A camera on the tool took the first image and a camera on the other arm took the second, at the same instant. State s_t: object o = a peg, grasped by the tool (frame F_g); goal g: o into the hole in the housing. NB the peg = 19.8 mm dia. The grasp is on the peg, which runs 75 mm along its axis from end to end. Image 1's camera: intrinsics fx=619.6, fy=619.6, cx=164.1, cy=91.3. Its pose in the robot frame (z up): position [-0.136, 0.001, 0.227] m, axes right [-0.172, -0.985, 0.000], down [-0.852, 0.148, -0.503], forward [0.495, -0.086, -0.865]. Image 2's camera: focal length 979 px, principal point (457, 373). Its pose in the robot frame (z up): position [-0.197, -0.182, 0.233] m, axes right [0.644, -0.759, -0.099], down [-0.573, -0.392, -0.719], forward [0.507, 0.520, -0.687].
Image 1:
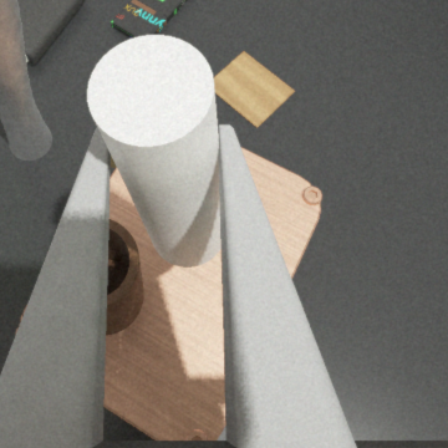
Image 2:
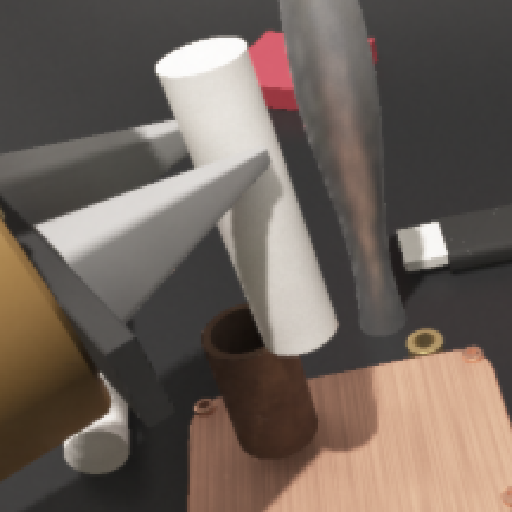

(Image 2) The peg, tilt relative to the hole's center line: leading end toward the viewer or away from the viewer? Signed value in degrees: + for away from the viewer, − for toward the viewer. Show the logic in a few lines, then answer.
Leading end at (300, 331)
50 mm back along its center line: (239, 161)
If it were straight, that would be at (254, 167)
The difference has a component of 10.7 px away from the viewer
At about 2.21 px/mm, that's 10.7 / 2.21 = 4.8 mm
Its back end leans asin(4.8 / 50) = 6° that way, so its leading end points toward the viewer
So: -6

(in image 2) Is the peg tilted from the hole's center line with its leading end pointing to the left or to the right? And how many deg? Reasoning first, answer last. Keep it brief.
Leading end at (300, 331)
50 mm back along its center line: (239, 161)
If it were straight, that would be at (254, 167)
The difference has a component of 12.6 px to the left
At about 4.42 px/mm, that's 12.6 / 4.42 = 2.9 mm
Its back end leans asin(2.9 / 50) = 3° that way, so its leading end points to the right
So: right, 3°

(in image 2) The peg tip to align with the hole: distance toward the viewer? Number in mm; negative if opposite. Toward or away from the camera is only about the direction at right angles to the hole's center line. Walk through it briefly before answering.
Image 2: leading end at (300, 331), hole at (245, 329)
Image 1: leading end at (187, 229), hole at (93, 261)
Let g be the gap along the axis, d the offset away from image 2's camera, and s the offset to the right in image 2
s ≈ 14.1 mm
In image 2 it looks -4.7 mm out along the axis: 0.79 g + 0.62 d - 0.02 s = -4.7
In image 1 it looks 25.6 mm across the axis (right is positive): -0.71 d + 0.7 s = 25.6
Solving: g = 11.8 mm, d = -22.2 mm
So: -22.2
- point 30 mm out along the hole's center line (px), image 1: (80, 226)
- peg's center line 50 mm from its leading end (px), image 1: (167, 152)
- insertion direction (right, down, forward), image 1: [0.00, 0.50, 0.86]
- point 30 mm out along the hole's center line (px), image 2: (216, 244)
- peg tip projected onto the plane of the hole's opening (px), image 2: (309, 363)
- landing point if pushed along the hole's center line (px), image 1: (186, 242)
